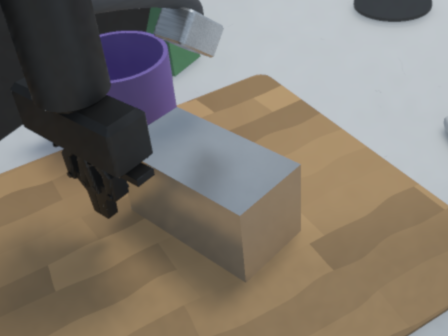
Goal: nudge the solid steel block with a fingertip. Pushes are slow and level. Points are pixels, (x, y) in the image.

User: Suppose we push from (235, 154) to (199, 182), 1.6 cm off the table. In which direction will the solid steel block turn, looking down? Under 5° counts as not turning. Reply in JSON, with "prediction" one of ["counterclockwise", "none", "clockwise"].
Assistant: {"prediction": "counterclockwise"}
